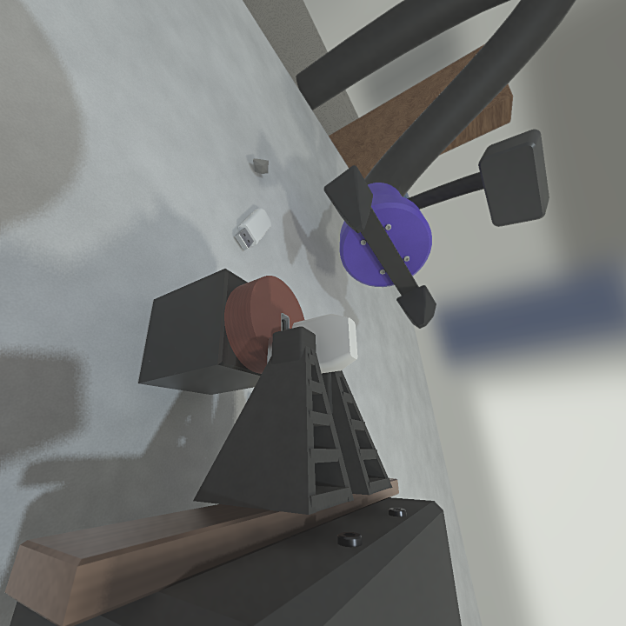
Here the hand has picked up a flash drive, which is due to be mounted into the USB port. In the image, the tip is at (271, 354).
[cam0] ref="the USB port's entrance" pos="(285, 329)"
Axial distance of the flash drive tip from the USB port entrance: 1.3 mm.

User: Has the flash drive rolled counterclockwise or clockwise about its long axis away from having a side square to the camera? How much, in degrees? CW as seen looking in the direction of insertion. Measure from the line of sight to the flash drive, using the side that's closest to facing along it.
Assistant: clockwise, 21°

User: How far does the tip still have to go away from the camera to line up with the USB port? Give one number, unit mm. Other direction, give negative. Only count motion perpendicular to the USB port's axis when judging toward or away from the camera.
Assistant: 16

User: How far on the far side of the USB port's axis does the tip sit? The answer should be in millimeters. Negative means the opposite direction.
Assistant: -16

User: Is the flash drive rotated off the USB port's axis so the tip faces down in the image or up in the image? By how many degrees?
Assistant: up, 1°
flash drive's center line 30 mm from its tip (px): (343, 340)
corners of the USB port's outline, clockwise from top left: (281, 313), (288, 317), (289, 344), (281, 341)
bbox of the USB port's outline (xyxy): [281, 313, 289, 344]
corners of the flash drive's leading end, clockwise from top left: (268, 337), (275, 340), (274, 371), (266, 368)
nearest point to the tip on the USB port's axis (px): (287, 328)
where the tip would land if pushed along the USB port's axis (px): (268, 355)
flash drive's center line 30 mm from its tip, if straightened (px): (344, 337)
